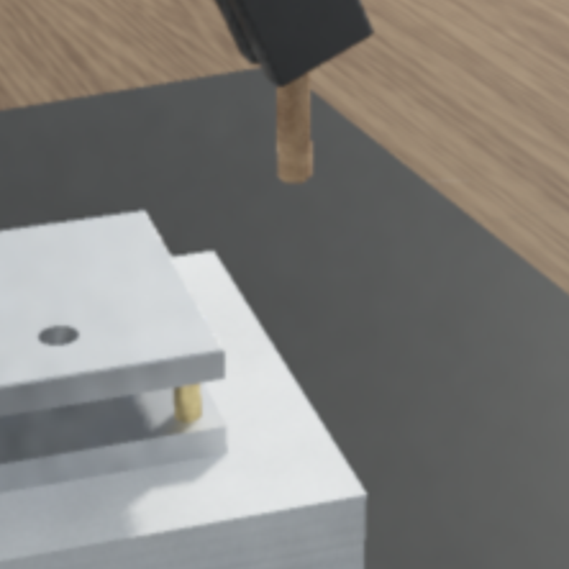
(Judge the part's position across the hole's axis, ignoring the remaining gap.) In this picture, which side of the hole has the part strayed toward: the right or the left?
It has strayed toward the right.
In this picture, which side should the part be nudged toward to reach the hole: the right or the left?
It should be nudged toward the left.
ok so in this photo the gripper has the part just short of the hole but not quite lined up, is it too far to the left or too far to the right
too far to the right
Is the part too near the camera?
No
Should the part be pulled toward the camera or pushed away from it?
pulled
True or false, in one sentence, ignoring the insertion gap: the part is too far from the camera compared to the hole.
True, it is too far from the camera.
